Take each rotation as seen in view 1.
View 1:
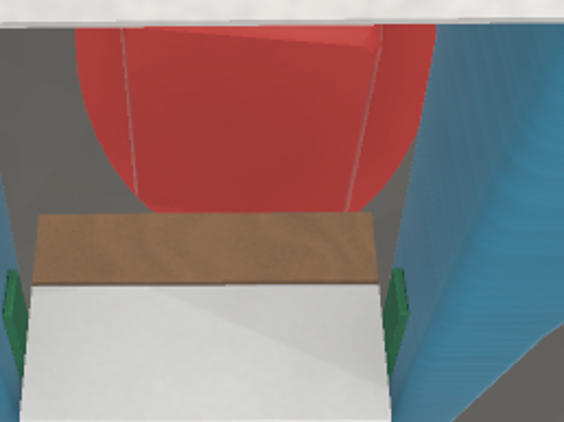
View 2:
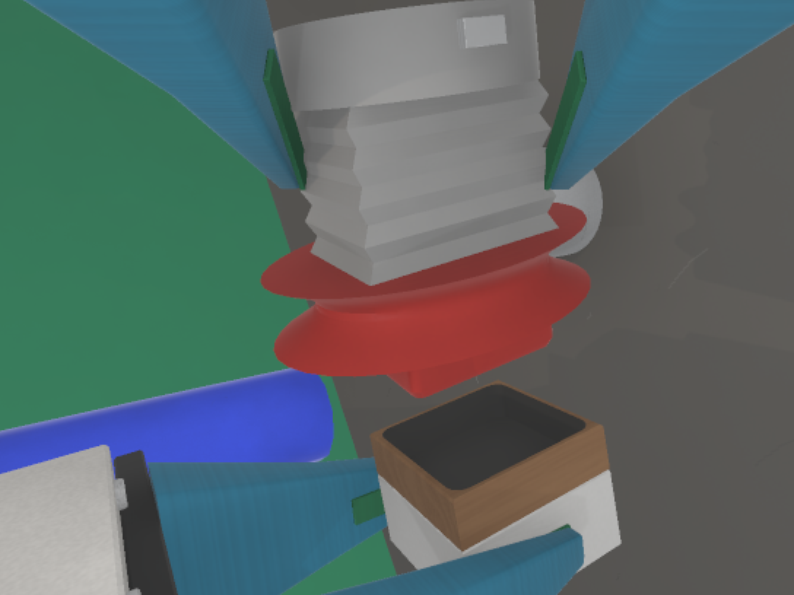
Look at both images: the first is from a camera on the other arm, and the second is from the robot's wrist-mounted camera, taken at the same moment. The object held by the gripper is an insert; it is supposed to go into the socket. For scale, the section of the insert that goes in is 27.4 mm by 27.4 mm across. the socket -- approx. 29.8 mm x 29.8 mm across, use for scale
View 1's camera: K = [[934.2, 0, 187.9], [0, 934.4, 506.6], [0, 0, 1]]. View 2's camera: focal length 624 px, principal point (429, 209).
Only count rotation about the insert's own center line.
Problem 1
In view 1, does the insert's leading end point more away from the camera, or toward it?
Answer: toward
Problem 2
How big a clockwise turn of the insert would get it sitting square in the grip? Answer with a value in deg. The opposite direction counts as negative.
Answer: -31
